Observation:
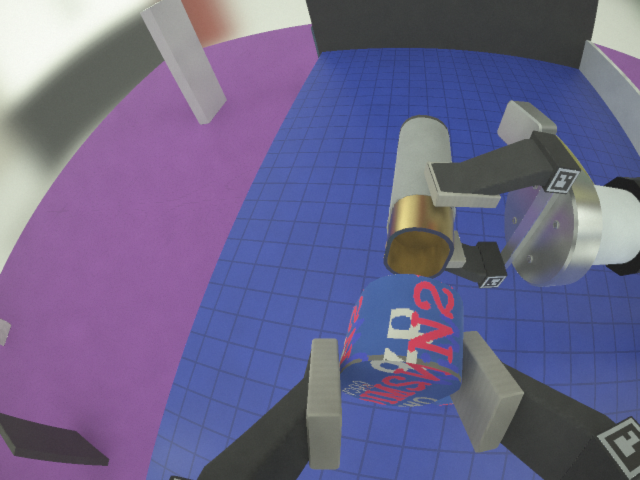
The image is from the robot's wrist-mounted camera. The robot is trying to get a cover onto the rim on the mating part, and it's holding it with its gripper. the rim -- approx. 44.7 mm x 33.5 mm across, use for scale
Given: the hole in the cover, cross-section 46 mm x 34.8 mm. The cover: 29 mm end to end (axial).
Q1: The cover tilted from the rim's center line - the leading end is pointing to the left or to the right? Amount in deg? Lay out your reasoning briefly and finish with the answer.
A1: Leading end at [404, 313]
20 mm back along its center line: [397, 362]
If it were straight, that would be at [396, 364]
The difference has a component of 1.0 px to the right
At about 2.87 px/mm, that's 1.0 / 2.87 = 0.3 mm
Its tail end leans asin(0.3 / 20) = 1° that way, so its leading end points to the left
Answer: left, 1 degree
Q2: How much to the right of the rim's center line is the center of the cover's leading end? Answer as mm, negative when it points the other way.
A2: -2.9
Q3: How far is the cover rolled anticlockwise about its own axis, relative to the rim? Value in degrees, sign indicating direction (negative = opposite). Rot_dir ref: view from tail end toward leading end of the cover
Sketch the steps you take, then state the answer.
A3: Across its leading end, its midline runs from [357, 299] to [446, 325]
Matched to the rim, that would run from [356, 304] to [450, 321]
So it's rolled about 11° clockwise
Answer: -11
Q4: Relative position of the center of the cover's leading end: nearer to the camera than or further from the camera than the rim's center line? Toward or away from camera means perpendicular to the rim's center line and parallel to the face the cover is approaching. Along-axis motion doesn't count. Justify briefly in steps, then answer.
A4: Leading end at [404, 313], rim at [417, 256]
Gap along the axis ≈ 42.3 mm
Pushed straight on, it lands at [413, 227]
Its miss has a component of 28.3 px nearer to the camera
Scale that way ≈ 1.3 px/mm
Offset = 28.3 / 1.3 = 21.8 mm
Answer: nearer
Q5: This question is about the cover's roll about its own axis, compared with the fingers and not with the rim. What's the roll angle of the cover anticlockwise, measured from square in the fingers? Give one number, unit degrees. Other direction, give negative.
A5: -12
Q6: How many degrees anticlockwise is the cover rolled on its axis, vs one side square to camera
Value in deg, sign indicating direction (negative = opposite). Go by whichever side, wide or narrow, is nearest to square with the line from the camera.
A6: -20
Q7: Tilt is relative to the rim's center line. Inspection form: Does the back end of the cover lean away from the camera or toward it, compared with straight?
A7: The back end leans 6° toward the camera.
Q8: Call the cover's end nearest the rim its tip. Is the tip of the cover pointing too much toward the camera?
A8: No
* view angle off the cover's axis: 59 degrees
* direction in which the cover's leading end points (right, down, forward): [0.26, -0.72, 0.64]
